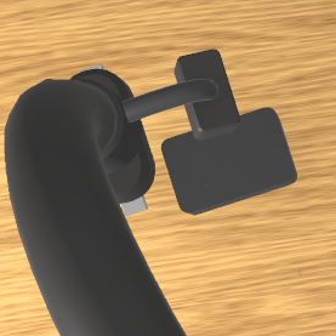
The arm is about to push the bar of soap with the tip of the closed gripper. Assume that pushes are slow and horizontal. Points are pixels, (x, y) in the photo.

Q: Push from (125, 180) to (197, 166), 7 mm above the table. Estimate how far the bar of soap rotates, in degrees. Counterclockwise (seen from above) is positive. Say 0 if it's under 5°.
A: 0

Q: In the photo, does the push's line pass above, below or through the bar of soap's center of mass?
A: Through it

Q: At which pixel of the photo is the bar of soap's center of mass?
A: (230, 161)

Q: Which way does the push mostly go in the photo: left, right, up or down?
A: right
